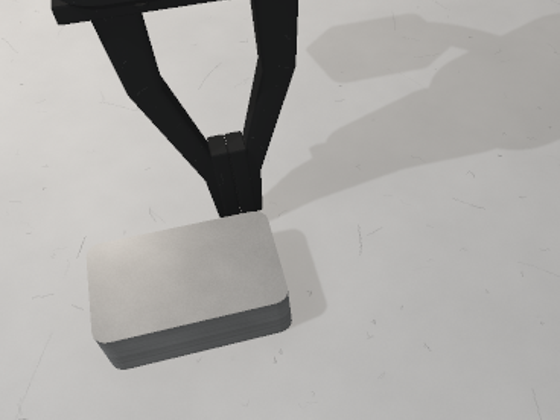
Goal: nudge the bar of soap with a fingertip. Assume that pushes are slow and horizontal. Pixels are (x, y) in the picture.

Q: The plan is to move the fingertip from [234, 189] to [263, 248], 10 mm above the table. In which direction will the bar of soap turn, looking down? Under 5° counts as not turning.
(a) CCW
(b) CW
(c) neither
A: b
